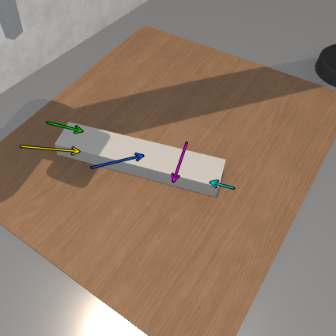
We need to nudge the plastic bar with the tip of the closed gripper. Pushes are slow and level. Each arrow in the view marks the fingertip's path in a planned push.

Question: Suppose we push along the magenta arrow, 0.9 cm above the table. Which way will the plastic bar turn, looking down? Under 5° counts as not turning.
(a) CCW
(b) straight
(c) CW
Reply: c
